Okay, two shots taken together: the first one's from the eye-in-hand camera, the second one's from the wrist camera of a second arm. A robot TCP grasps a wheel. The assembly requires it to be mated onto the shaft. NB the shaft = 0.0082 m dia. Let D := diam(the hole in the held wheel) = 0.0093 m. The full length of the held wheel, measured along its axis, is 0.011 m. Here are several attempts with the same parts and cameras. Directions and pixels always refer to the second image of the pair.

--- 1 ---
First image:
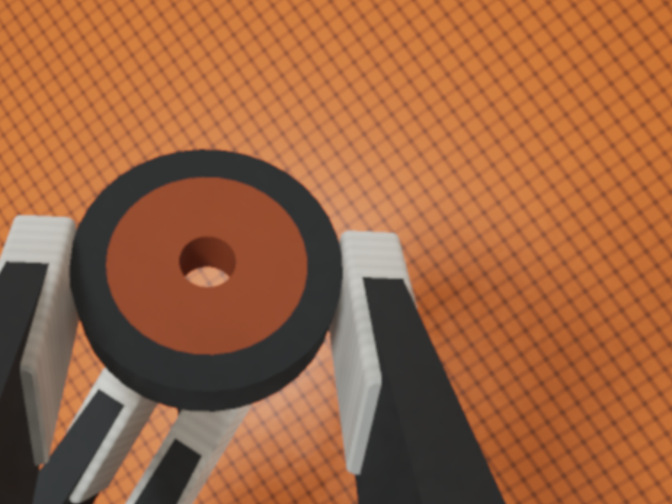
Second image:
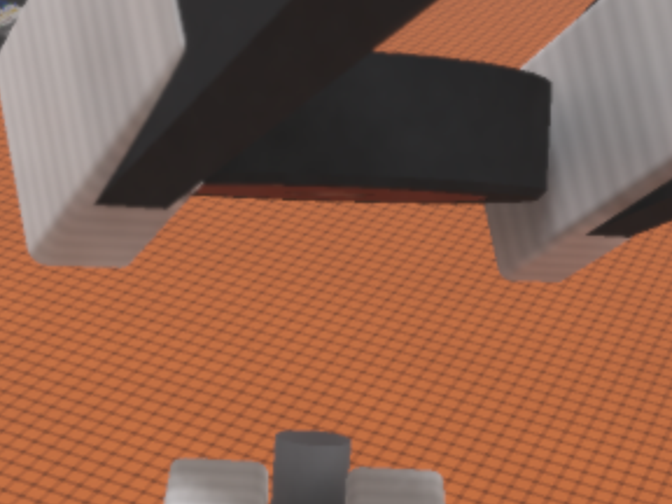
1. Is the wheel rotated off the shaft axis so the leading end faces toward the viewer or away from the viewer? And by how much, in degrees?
Toward, 3 degrees
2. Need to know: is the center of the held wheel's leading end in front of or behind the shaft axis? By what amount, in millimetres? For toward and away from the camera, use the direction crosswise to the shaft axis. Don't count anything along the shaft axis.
Behind, 1 mm
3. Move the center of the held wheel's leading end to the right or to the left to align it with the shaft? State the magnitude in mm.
0 mm
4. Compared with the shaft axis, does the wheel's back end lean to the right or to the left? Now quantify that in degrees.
Left, 4 degrees
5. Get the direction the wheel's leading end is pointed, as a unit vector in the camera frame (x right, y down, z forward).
[-0.03, 0.97, 0.25]
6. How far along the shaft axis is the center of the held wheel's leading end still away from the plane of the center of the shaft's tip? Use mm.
25 mm

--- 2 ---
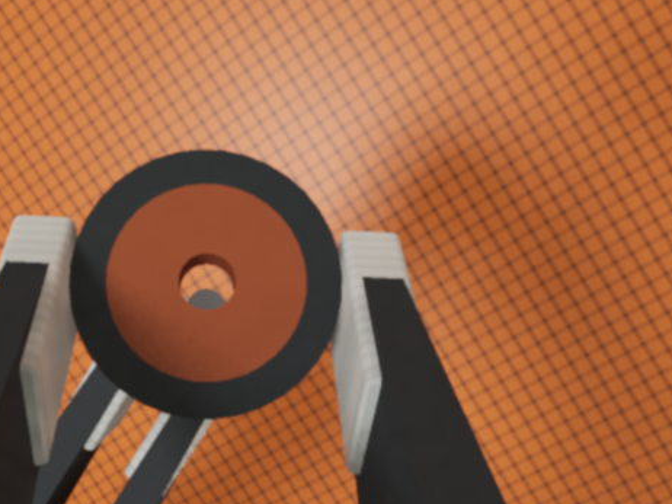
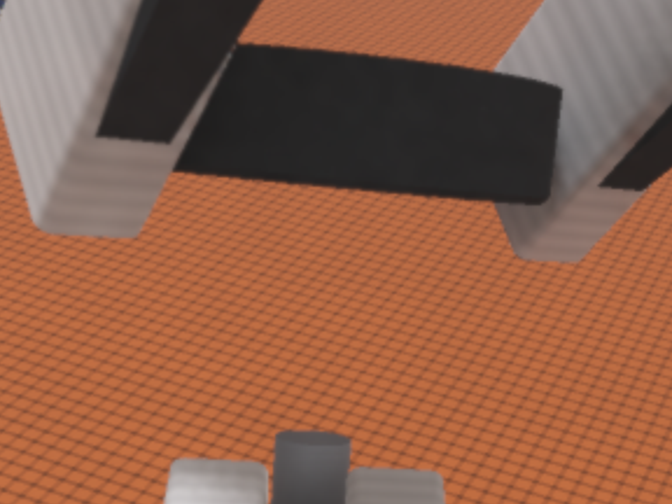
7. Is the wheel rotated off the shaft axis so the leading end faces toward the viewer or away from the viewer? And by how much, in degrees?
0 degrees
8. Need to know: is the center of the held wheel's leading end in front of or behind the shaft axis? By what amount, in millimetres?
0 mm
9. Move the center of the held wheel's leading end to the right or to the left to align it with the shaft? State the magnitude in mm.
0 mm
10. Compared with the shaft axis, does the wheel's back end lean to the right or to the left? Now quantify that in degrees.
0 degrees
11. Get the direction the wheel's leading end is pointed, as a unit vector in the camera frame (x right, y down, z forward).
[-0.09, 0.95, 0.31]
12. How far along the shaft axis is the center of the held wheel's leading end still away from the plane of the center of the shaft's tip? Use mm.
26 mm

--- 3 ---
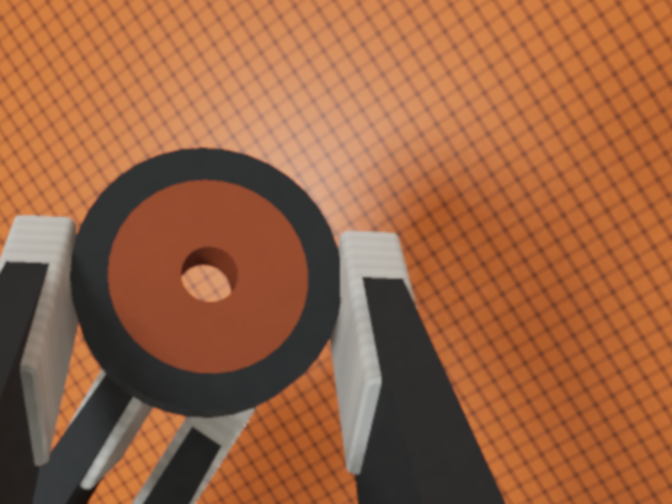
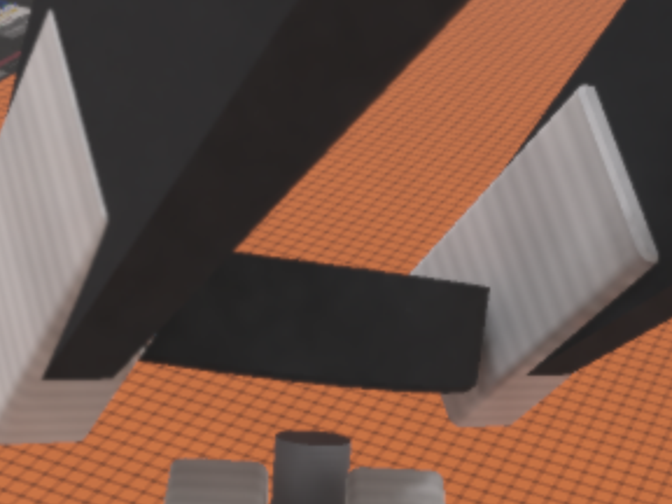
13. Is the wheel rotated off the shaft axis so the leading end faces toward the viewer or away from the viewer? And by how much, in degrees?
Toward, 5 degrees
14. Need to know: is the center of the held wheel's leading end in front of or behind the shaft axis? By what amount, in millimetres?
Behind, 2 mm
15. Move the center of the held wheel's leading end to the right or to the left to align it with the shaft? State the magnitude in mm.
Right, 5 mm
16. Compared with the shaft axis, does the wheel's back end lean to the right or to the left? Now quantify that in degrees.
Right, 2 degrees
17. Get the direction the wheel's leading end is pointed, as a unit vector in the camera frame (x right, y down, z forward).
[-0.12, 0.97, 0.22]
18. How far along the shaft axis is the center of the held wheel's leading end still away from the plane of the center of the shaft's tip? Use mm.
7 mm

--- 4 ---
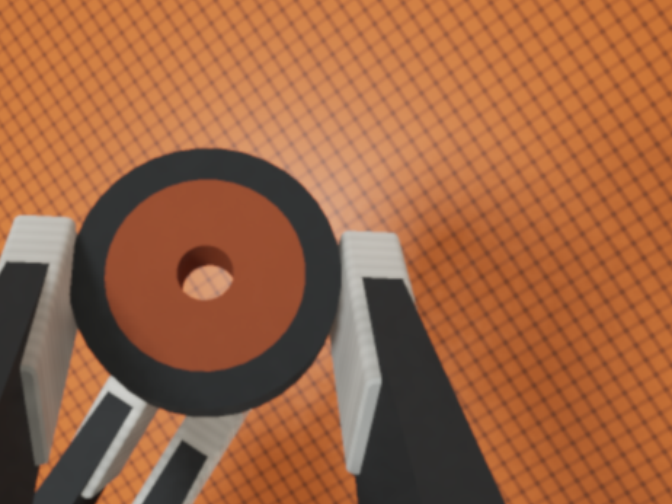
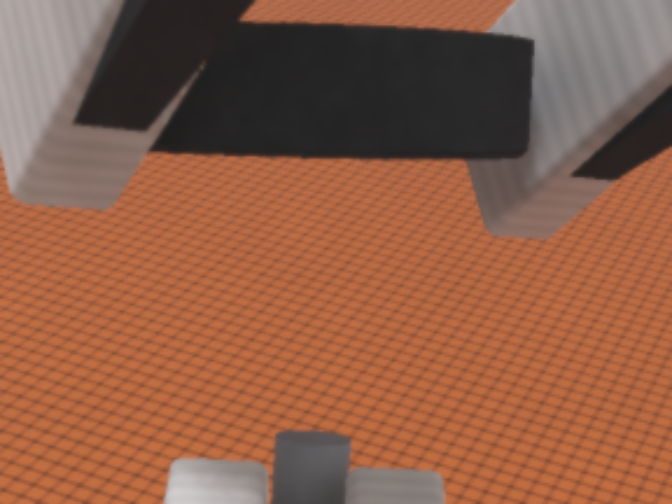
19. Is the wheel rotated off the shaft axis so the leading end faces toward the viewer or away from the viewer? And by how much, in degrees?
Away, 2 degrees
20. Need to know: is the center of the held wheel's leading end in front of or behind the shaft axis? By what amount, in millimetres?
Behind, 3 mm
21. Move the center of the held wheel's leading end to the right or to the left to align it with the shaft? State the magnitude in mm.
Right, 2 mm
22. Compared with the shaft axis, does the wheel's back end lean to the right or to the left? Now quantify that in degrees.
Left, 4 degrees
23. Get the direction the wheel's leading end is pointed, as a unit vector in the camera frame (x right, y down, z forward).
[-0.02, 0.94, 0.35]
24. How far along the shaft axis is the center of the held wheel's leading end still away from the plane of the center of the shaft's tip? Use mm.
29 mm

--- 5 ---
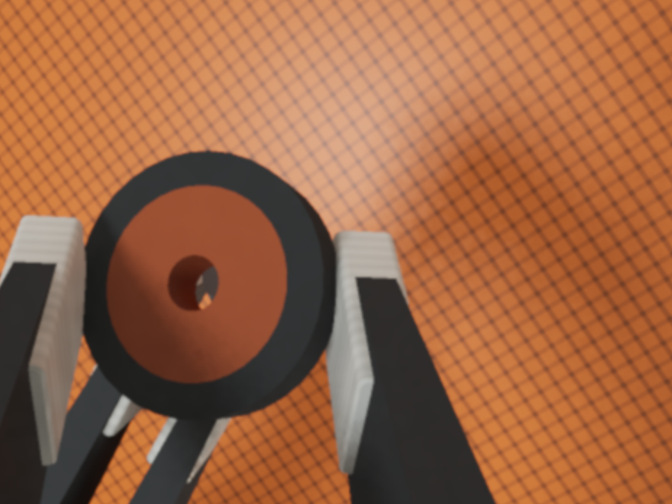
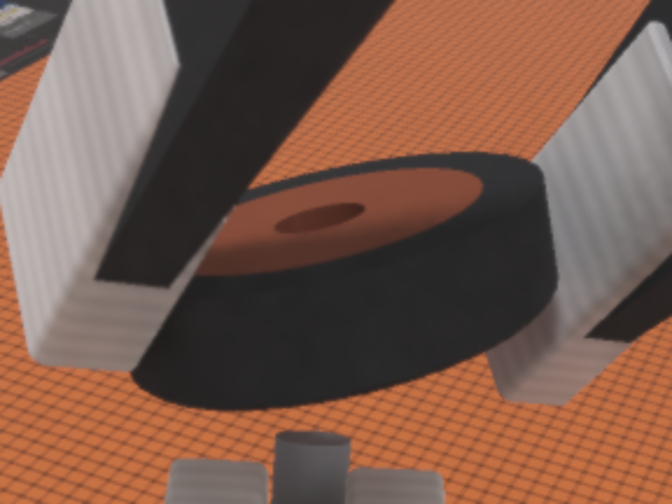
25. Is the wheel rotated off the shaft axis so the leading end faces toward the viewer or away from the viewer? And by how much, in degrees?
Away, 12 degrees
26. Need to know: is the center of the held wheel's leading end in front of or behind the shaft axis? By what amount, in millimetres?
In front, 4 mm
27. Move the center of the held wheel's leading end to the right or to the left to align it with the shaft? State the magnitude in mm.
Left, 2 mm
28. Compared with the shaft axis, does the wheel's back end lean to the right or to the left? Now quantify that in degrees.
Left, 17 degrees
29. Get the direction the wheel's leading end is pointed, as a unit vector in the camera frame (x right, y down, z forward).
[0.20, 0.85, 0.49]
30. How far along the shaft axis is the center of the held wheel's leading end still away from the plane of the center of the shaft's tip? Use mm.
13 mm
